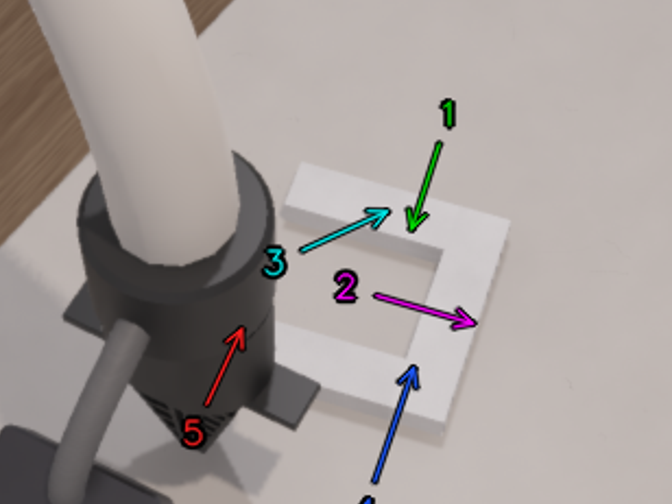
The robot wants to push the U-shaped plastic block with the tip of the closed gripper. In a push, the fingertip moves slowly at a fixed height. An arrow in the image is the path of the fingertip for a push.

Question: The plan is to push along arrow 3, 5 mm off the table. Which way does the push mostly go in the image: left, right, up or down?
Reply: right

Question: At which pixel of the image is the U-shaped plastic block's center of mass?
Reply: (388, 300)

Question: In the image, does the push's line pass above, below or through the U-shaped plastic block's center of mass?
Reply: Above it

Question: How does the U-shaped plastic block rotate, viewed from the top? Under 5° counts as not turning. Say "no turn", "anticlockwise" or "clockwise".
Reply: clockwise
